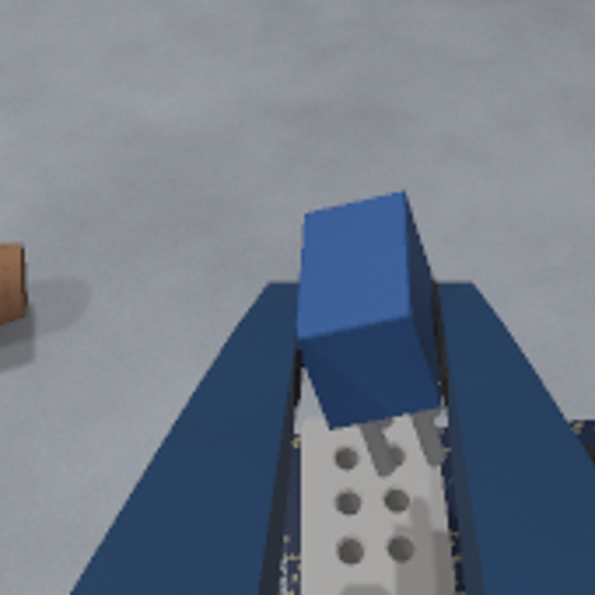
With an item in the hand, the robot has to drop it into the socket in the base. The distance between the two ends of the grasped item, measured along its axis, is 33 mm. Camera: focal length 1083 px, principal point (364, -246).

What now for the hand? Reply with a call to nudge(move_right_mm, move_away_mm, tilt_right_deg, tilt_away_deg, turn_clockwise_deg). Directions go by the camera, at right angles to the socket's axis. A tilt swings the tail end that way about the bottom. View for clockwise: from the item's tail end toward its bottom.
nudge(-5.7, -0.4, 16, 2, -3)
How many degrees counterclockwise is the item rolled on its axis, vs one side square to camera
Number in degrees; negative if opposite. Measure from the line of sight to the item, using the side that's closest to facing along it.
-15
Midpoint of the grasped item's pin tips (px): (408, 415)
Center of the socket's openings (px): (373, 500)
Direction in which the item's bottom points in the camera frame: [0.27, 0.91, 0.31]
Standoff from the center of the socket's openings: 18 mm
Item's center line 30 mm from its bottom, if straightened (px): (410, 264)
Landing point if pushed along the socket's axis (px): (407, 498)
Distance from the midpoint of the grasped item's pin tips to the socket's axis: 6 mm
